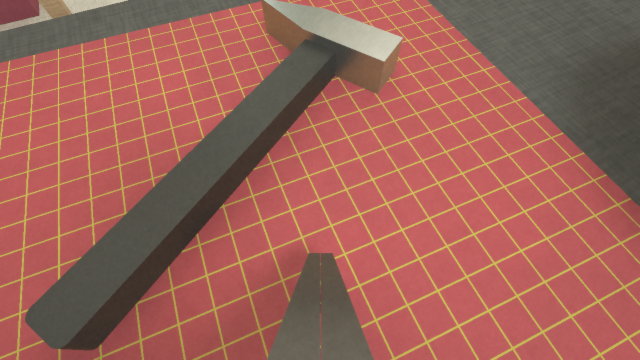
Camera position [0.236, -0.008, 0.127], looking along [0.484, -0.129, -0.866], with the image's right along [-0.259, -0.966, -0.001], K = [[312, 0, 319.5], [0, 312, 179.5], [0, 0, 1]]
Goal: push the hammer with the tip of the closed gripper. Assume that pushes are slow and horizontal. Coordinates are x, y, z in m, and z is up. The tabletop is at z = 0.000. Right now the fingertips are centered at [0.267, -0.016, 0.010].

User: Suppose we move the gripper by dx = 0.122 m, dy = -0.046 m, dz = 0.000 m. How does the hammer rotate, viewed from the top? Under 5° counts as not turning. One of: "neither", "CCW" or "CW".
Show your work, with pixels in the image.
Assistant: The push goes from [320, 264] to [343, 42].
In the image, it goes mostly up.
The center of mass is at [324, 55].
The push's line passes right of the center of mass.
Pushing up, right of the center of mass, turns it counterclockwise.
Answer: CCW
